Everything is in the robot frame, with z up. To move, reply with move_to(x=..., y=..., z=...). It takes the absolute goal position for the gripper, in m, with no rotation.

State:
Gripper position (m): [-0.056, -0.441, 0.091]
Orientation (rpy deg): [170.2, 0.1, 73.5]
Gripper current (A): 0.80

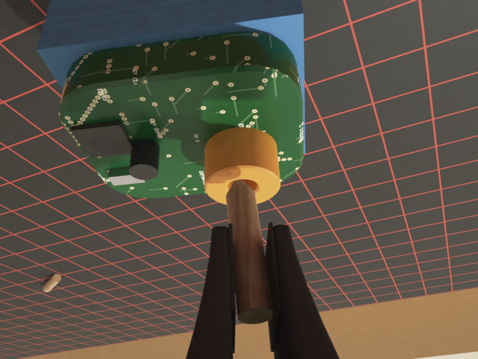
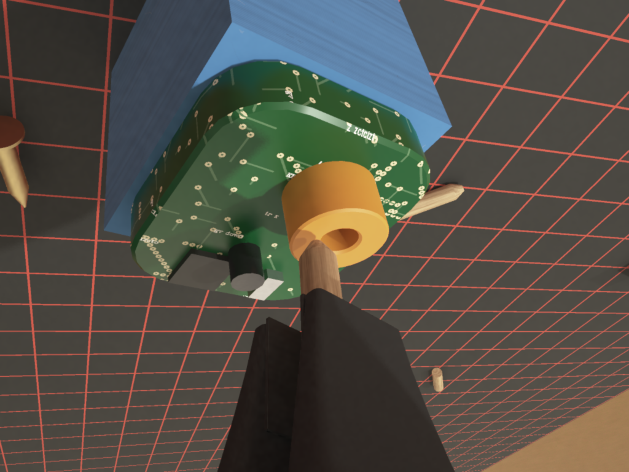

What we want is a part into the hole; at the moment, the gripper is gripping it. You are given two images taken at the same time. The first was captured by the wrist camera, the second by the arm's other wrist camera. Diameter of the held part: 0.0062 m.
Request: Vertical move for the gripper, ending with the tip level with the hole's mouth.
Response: move_to(x=-0.056, y=-0.441, z=0.089)
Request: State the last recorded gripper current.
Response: 0.80 A
